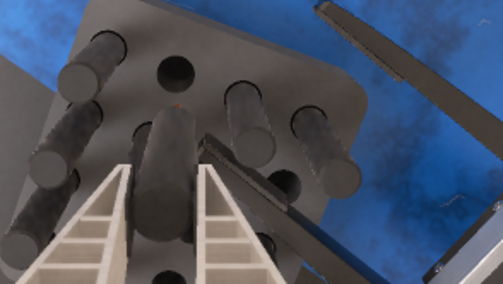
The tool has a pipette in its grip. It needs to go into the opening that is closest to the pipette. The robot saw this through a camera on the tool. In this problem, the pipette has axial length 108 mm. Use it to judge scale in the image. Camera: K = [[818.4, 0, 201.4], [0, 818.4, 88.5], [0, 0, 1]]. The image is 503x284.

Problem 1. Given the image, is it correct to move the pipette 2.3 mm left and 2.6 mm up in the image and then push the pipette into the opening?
Yes. It's already straight, so go ahead.
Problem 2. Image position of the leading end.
[177, 106]
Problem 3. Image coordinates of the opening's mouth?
[175, 74]
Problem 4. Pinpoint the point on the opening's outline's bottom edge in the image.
[175, 93]
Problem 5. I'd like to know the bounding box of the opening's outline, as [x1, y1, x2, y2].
[156, 55, 194, 93]
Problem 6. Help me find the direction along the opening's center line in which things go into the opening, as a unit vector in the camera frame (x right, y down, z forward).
[0.00, -0.18, 0.98]
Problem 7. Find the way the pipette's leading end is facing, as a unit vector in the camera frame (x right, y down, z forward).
[0.00, -0.18, 0.98]
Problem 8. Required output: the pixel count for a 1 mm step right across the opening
2.5
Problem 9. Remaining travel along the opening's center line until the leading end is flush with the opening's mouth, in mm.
Hard to tell when looking along the axis: about 34 to 68 mm. A look from the side would help.
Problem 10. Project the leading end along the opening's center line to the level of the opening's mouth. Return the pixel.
[181, 80]
